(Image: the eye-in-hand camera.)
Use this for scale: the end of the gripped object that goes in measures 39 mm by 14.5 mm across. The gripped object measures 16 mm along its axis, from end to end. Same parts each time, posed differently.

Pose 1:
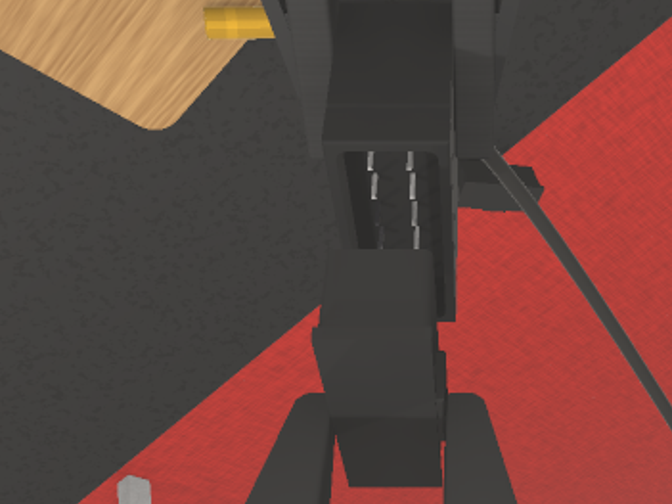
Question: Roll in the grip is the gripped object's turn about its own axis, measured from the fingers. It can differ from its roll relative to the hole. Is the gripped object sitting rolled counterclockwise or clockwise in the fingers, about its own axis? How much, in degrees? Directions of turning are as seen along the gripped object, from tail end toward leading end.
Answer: 0 degrees
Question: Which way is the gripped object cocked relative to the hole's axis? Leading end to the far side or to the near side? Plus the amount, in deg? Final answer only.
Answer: 0 degrees
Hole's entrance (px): (396, 243)
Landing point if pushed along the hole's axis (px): (396, 243)
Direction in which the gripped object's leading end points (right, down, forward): [0.00, -0.84, 0.55]

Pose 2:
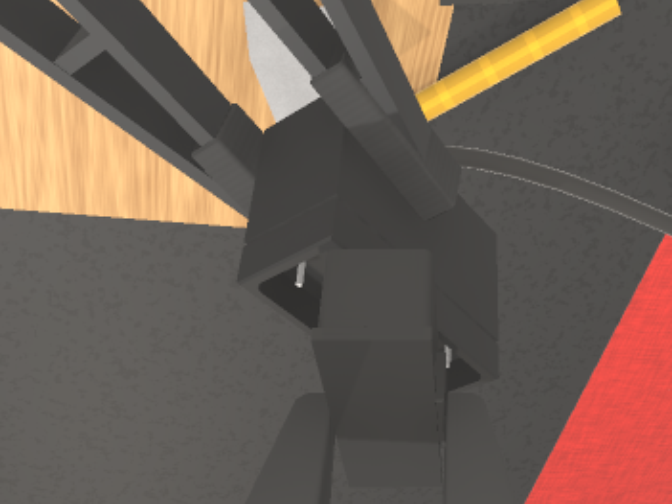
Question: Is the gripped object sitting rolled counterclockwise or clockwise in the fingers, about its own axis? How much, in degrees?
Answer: 0 degrees
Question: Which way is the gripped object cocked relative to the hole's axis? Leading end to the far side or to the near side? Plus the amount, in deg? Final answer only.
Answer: 0 degrees
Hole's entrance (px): (377, 335)
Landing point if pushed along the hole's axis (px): (391, 316)
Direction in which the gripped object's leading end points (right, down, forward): [0.00, -0.84, 0.55]

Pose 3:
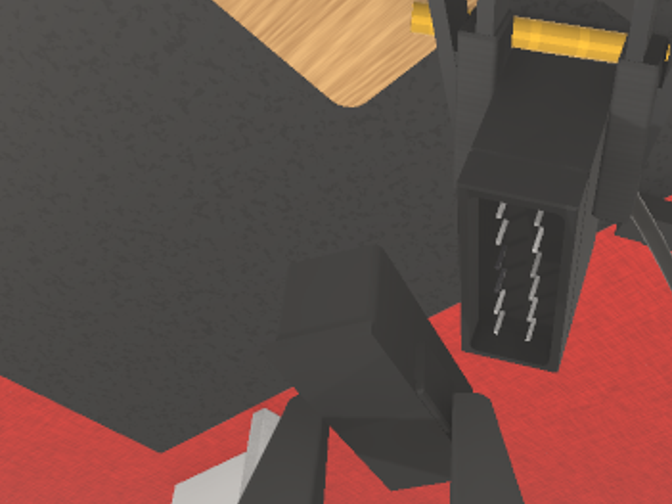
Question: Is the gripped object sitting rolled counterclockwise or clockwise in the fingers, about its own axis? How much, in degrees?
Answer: 19 degrees counterclockwise
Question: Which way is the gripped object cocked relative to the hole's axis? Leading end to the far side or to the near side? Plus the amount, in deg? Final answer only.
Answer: 4 degrees to the far side
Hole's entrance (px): (512, 290)
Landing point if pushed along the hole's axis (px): (424, 247)
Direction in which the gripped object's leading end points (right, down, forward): [0.00, -0.84, 0.55]

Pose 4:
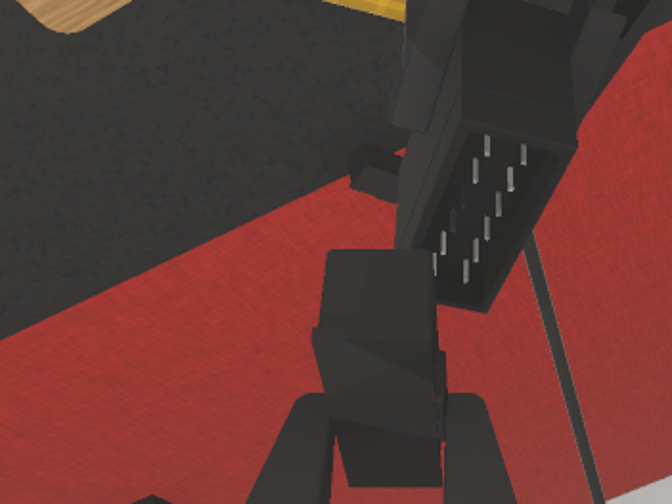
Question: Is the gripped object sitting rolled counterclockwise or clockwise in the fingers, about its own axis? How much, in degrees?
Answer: 0 degrees
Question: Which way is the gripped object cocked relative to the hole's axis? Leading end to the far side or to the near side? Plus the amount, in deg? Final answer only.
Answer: 0 degrees
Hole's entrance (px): (475, 229)
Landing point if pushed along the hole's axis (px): (397, 226)
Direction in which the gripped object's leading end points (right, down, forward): [0.00, -0.84, 0.55]

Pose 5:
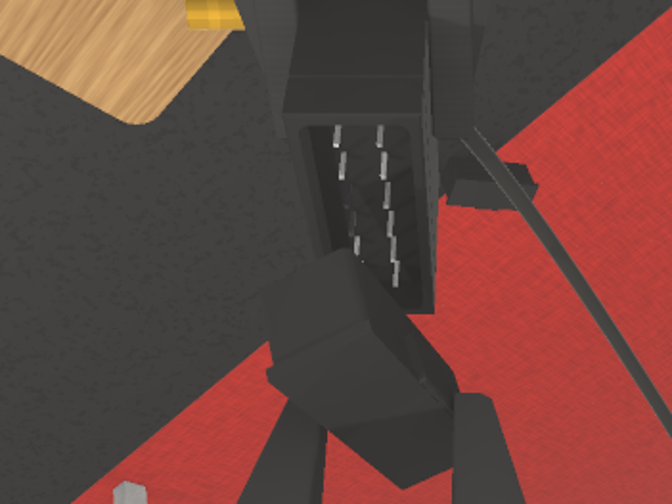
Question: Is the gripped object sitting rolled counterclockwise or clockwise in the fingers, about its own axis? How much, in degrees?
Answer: 21 degrees counterclockwise
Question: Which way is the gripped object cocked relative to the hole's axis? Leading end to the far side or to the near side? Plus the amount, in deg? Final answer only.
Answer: 3 degrees to the far side
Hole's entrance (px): (367, 228)
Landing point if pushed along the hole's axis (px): (371, 270)
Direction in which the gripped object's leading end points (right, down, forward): [-0.28, -0.80, 0.54]

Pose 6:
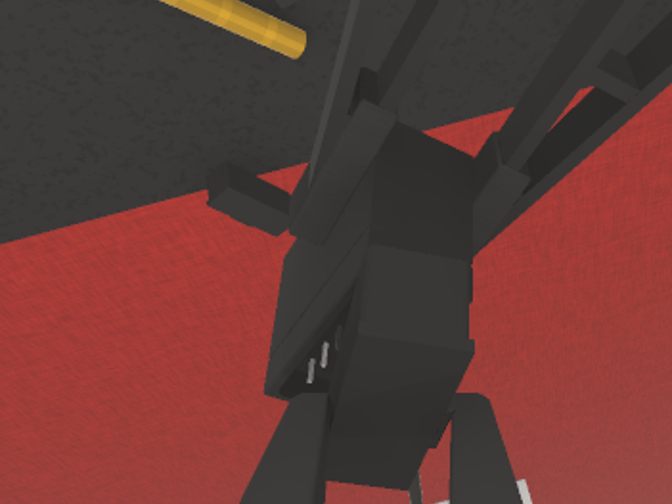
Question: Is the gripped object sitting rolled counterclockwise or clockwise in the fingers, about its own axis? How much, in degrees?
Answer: 16 degrees clockwise
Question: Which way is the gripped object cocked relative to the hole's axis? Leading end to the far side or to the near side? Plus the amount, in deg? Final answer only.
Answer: 0 degrees
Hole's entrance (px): (360, 352)
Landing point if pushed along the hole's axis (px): (394, 299)
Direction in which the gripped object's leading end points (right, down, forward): [0.00, -0.84, 0.55]

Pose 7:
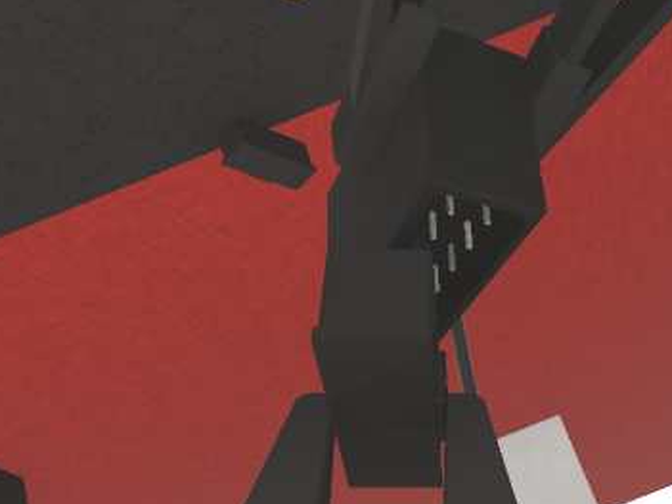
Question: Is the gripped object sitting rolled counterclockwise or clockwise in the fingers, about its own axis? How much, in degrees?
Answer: 0 degrees
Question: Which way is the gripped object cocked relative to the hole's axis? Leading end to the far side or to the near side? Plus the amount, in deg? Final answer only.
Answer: 3 degrees to the far side
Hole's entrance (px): (427, 283)
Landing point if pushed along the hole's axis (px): (388, 286)
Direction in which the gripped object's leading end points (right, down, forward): [0.00, -0.84, 0.55]

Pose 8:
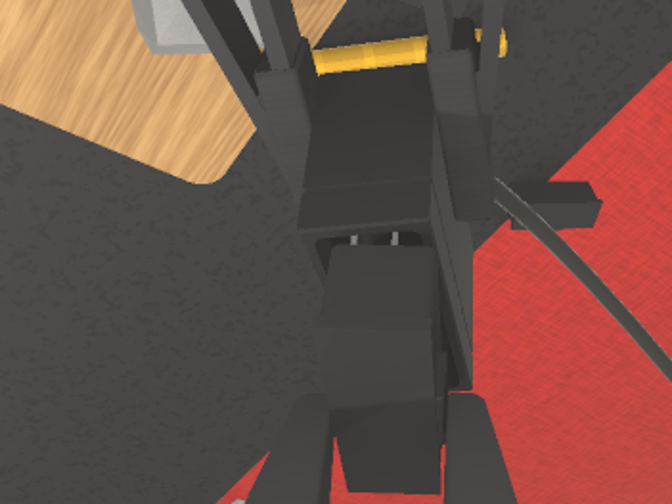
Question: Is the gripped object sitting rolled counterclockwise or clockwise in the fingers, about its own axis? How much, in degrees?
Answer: 0 degrees
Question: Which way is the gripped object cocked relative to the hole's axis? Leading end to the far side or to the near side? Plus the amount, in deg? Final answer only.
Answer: 4 degrees to the far side
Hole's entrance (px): (394, 321)
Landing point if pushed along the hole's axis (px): (395, 321)
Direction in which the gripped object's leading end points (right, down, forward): [0.03, -0.80, 0.60]
